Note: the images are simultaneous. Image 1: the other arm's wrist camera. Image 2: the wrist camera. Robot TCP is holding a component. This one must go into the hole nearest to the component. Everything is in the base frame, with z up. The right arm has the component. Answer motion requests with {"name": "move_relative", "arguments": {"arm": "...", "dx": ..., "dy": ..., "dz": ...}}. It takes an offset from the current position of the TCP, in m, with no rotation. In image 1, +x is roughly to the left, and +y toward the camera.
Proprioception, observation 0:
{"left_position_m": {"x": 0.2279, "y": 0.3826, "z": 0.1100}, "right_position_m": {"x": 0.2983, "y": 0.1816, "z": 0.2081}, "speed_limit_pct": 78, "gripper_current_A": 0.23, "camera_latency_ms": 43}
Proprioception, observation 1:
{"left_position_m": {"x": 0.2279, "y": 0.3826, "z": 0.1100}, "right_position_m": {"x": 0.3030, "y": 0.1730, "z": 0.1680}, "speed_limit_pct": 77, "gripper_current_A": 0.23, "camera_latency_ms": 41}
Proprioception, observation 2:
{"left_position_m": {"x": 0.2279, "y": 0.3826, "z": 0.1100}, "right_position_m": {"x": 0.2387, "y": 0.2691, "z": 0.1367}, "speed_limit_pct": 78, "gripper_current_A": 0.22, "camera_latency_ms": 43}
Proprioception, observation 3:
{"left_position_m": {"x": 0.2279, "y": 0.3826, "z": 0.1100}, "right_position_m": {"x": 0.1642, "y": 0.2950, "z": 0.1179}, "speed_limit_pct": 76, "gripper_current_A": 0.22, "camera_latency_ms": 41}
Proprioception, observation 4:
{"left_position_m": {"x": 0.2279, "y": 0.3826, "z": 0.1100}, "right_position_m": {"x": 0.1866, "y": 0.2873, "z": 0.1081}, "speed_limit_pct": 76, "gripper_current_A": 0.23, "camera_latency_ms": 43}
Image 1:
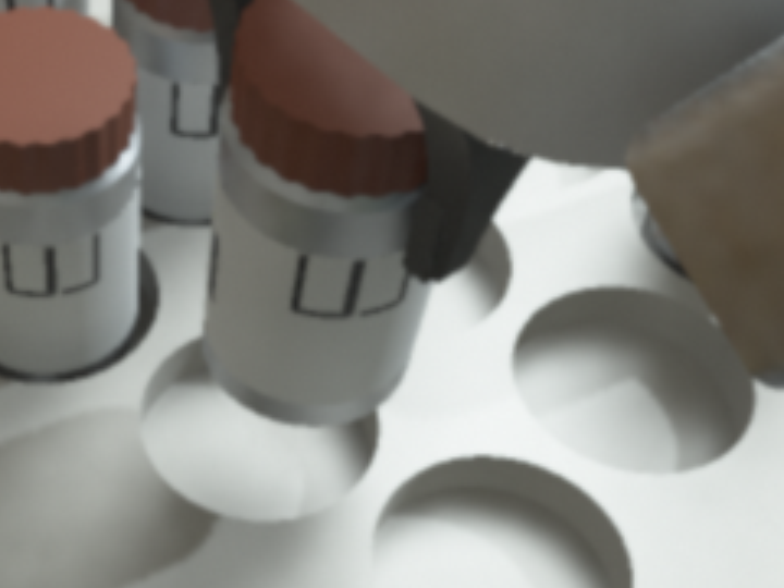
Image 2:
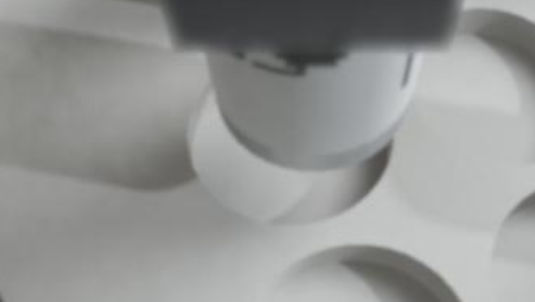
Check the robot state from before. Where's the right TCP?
{"x": 0.1866, "y": 0.2873, "z": 0.1081}

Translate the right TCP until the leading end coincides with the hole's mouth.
{"name": "move_relative", "arguments": {"arm": "right", "dx": 0.0062, "dy": -0.0004, "dz": -0.0231}}

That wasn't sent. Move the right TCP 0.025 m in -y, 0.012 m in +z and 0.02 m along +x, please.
{"name": "move_relative", "arguments": {"arm": "right", "dx": 0.0200, "dy": -0.0250, "dz": 0.0120}}
